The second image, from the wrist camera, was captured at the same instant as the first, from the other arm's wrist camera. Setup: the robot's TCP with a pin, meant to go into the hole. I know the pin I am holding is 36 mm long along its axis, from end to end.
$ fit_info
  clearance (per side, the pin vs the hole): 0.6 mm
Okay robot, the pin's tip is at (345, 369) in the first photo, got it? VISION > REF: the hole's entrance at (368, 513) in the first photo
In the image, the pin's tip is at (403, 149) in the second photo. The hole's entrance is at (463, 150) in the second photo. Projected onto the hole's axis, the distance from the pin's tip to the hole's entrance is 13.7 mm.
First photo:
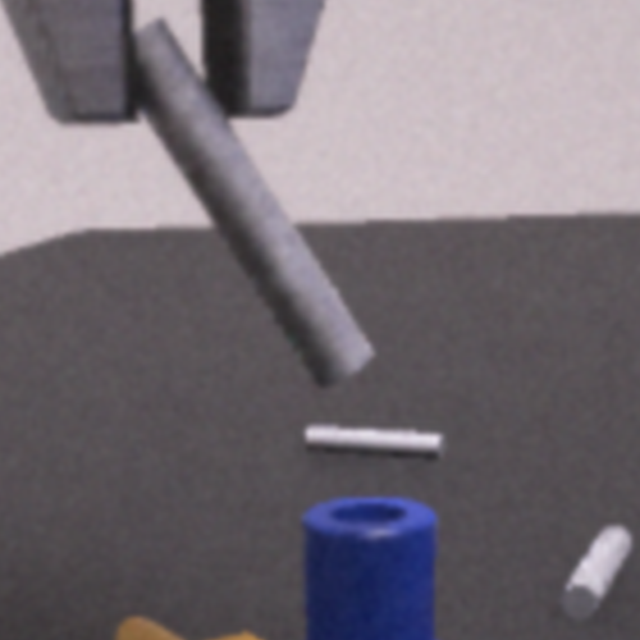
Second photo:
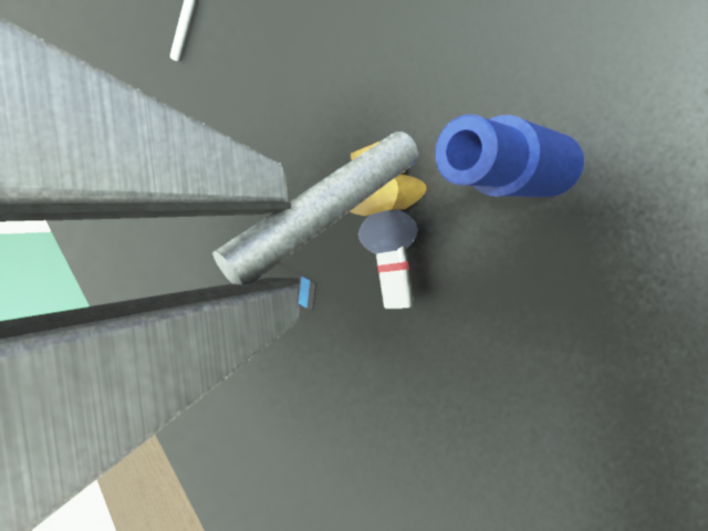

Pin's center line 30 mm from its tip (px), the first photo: (173, 99)
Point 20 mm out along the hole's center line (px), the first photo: (366, 308)
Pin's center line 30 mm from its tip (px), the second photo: (266, 244)
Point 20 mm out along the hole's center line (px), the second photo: (399, 138)
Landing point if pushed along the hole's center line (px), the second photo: (445, 155)
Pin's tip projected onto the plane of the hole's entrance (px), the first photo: (347, 504)
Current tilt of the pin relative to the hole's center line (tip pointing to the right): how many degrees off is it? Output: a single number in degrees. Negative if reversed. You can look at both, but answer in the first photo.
31
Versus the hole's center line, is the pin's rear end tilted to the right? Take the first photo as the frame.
No
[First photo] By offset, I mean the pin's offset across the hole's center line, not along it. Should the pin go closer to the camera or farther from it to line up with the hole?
Closer
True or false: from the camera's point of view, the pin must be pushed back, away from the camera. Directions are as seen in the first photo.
False
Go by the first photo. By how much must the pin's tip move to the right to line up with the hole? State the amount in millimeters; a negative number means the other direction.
2.1
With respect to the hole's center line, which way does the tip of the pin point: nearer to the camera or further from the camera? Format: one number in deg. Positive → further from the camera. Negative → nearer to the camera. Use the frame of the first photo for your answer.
4
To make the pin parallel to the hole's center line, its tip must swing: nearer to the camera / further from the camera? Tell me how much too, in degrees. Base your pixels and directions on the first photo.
Nearer, 4 degrees
